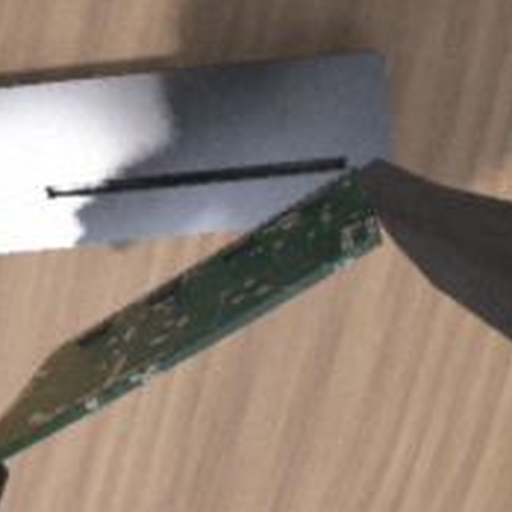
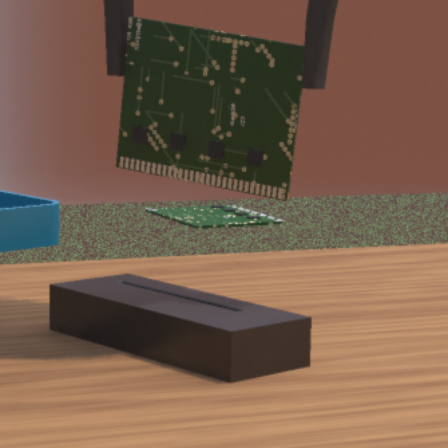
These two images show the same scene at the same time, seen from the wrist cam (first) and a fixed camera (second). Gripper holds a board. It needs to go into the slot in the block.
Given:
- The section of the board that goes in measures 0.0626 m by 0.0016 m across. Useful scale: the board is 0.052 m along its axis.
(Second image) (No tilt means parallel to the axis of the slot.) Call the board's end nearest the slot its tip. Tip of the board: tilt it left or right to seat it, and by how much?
Right by 5°

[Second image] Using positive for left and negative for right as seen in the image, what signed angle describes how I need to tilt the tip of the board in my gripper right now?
-5°

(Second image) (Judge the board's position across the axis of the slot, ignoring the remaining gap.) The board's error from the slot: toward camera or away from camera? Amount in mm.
Away from camera, 6 mm.

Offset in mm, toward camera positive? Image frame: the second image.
-6 mm

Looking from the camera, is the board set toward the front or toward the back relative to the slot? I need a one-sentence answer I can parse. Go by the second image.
It is set toward the back.

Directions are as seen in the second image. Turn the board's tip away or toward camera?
toward

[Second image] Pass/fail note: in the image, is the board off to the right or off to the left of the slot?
Off to the right

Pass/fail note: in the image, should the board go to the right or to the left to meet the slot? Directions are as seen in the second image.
To the left

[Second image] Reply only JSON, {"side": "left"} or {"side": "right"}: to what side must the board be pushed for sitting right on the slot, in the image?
{"side": "left"}
